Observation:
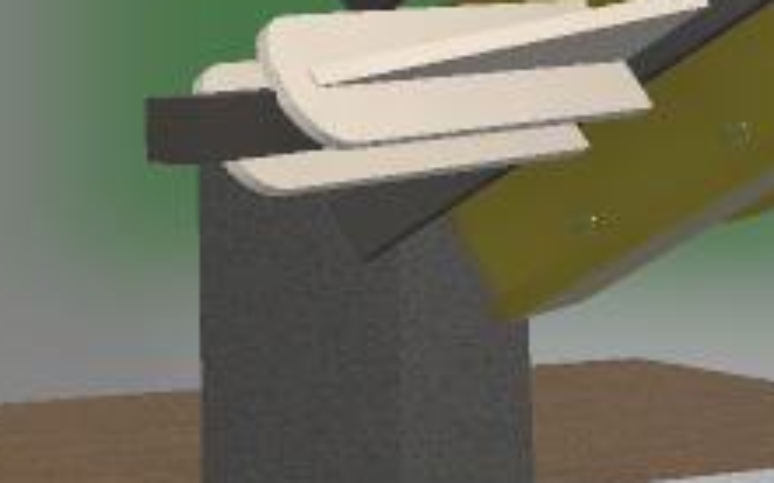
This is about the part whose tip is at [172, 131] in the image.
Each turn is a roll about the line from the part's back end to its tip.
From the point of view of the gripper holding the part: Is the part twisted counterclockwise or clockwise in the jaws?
counterclockwise
